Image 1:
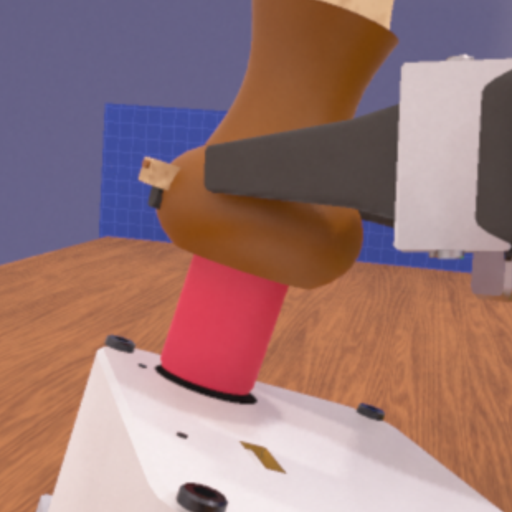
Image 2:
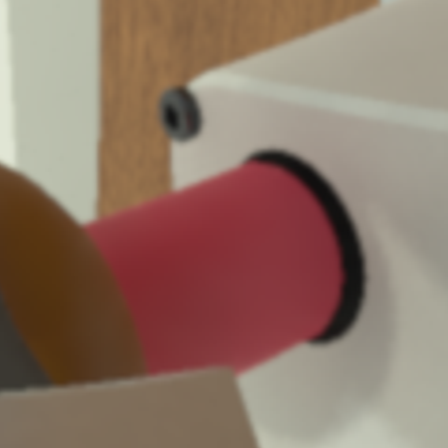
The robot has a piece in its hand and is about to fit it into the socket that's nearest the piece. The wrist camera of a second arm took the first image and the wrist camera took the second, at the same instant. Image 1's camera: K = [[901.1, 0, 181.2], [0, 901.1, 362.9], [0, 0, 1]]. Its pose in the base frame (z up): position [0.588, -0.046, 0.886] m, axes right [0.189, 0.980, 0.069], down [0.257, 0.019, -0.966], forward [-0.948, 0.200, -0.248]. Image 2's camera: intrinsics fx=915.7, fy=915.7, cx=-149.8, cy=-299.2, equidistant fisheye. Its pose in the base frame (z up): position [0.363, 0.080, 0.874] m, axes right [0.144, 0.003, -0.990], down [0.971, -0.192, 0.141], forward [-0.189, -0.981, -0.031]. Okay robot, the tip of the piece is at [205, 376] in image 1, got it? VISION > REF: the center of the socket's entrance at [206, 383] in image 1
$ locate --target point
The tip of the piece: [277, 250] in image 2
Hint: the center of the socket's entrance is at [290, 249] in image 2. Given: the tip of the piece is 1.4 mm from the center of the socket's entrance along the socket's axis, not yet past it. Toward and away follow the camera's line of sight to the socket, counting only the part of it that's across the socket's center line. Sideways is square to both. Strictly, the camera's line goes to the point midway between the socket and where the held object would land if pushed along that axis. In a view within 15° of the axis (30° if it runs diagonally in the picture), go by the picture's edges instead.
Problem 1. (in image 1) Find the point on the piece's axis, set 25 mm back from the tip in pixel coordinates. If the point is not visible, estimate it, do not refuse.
[243, 264]
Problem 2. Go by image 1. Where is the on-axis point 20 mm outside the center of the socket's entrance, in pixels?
[236, 294]
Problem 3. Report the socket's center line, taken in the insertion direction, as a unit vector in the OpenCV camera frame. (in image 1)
[-0.31, 0.93, 0.19]
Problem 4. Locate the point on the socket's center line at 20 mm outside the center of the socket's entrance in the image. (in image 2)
[126, 321]
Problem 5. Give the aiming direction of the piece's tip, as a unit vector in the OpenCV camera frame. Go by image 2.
[0.96, -0.09, 0.27]
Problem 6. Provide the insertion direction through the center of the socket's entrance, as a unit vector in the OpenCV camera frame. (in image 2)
[0.96, -0.09, 0.27]
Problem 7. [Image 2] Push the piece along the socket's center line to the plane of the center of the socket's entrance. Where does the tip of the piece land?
[287, 245]
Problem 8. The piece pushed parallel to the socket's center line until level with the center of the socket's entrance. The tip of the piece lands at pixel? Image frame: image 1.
[203, 382]
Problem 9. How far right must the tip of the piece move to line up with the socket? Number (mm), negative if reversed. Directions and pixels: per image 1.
0.6
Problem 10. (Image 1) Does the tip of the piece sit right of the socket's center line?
No
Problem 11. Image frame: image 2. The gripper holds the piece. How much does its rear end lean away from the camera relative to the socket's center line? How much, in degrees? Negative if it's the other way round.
0
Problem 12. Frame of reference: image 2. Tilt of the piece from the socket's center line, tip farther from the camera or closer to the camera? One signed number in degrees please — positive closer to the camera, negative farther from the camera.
0
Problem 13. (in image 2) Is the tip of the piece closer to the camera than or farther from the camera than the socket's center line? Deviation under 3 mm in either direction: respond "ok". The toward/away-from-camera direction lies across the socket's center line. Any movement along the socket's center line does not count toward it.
ok
